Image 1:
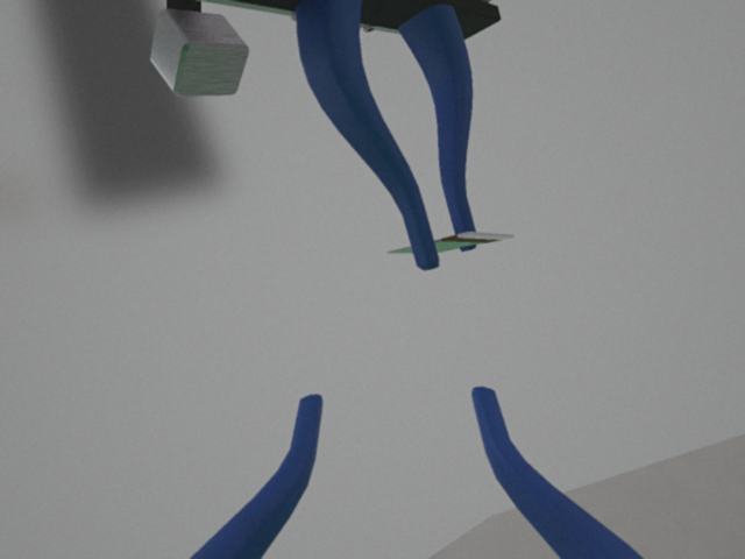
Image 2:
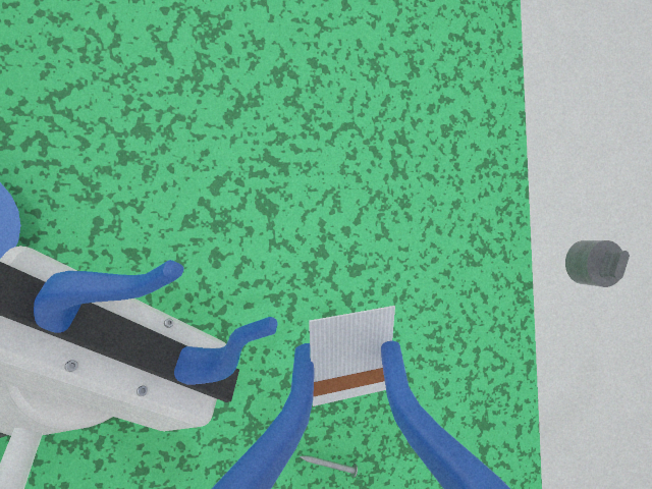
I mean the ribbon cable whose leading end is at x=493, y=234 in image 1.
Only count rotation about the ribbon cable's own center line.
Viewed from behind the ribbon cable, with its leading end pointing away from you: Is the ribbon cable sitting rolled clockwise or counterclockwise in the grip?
counterclockwise

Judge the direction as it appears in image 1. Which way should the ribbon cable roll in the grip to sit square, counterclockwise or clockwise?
counterclockwise

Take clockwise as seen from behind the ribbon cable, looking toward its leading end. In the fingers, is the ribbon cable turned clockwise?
no

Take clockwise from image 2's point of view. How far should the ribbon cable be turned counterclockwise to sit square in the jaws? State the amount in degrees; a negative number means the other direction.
-15.3

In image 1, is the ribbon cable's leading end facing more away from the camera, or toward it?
toward
